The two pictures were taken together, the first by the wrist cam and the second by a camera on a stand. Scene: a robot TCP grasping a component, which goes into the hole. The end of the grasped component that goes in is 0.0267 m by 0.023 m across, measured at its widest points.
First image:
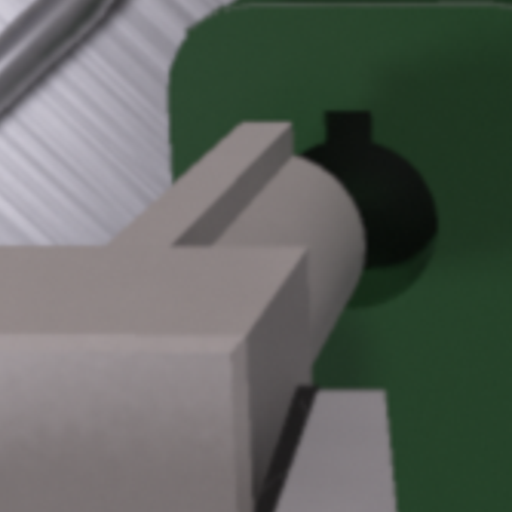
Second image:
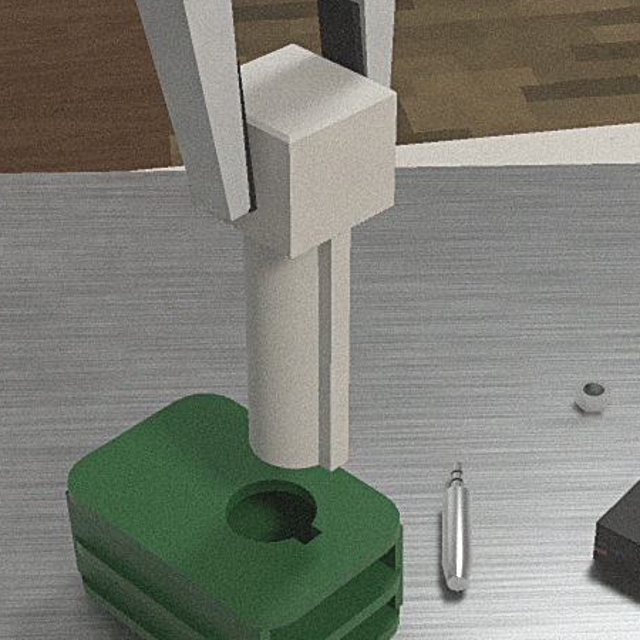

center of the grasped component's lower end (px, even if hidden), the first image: (273, 241)
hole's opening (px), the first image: (351, 224)
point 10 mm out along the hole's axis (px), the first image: (342, 241)
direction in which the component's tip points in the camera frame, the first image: [0.04, -0.23, 0.97]
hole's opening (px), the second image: (271, 510)
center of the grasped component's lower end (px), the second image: (295, 442)
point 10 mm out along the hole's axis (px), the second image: (269, 480)
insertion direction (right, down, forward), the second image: [-0.02, 0.79, 0.61]
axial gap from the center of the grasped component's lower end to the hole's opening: 19.3 mm
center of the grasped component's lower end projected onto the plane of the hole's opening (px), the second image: (298, 499)
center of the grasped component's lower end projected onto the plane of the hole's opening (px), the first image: (294, 208)
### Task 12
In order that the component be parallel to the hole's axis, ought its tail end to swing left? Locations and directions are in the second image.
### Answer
yes
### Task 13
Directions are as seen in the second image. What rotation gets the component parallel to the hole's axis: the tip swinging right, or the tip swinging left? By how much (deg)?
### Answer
2° right
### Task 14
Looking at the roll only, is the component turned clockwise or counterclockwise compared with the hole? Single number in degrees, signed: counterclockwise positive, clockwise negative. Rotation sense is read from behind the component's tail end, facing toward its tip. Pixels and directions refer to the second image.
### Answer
0
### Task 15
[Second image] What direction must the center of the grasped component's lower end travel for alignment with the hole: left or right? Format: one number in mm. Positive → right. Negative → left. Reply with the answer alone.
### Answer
-7.1
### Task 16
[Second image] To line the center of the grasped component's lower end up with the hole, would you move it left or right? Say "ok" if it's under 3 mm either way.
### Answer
left
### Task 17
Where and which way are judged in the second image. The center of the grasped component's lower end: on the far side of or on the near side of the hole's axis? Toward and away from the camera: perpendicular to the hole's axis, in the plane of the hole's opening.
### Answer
far side
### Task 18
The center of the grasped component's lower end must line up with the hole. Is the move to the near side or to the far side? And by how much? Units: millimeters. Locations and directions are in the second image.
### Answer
3.4 mm to the near side
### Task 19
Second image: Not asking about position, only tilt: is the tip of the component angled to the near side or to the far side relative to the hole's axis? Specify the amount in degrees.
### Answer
1° to the near side
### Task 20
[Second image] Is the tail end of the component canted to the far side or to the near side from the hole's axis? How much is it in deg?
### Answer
1° to the far side
